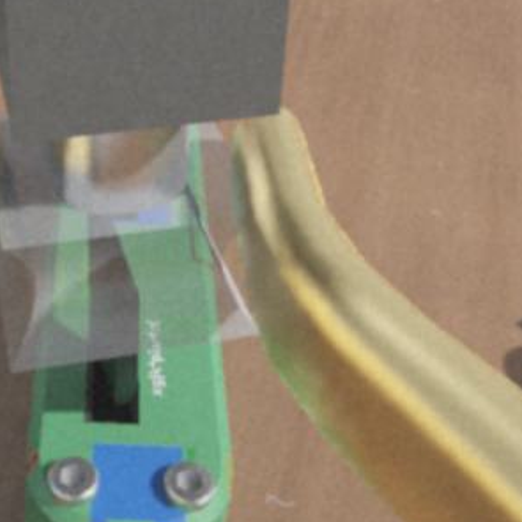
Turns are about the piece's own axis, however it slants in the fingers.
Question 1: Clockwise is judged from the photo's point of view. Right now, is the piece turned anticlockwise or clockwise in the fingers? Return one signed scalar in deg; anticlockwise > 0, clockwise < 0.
12
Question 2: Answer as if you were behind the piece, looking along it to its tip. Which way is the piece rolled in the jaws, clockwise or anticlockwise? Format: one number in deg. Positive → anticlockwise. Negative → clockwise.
12
